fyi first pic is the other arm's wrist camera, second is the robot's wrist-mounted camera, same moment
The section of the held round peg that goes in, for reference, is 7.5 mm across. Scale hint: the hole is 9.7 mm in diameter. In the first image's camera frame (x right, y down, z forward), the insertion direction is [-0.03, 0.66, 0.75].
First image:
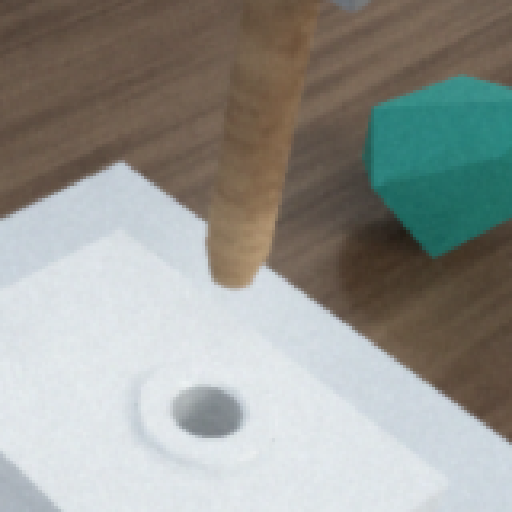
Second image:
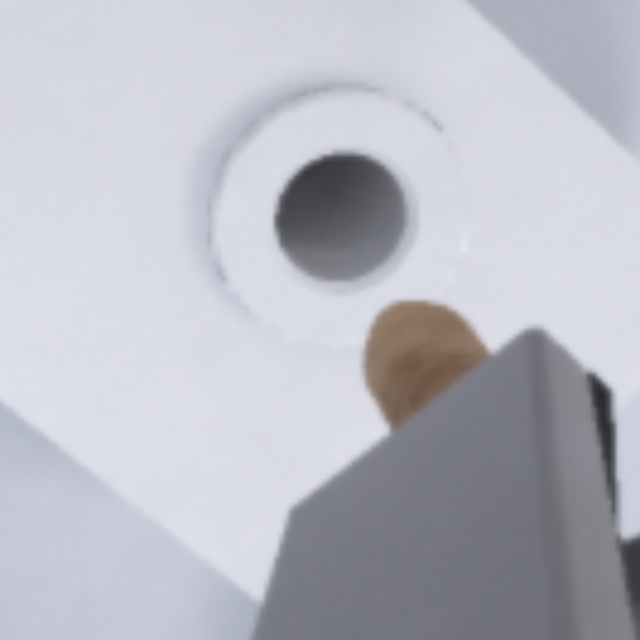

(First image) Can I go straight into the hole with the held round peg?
Yes. It's lined up and straight, so push it straight in.
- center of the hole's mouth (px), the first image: (207, 407)
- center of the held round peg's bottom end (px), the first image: (232, 275)
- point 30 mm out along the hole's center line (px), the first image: (246, 230)
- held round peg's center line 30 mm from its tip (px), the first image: (273, 43)
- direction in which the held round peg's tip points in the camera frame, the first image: [-0.01, 0.68, 0.73]
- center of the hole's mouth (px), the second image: (343, 220)
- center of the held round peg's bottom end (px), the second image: (407, 338)
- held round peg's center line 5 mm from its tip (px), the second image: (423, 363)
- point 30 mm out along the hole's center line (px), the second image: (439, 363)
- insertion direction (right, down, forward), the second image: [-0.28, -0.26, 0.92]
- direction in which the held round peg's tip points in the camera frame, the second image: [-0.25, -0.24, 0.94]
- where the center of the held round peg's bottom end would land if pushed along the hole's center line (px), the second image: (335, 228)
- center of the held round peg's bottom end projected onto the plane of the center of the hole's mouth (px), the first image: (202, 410)
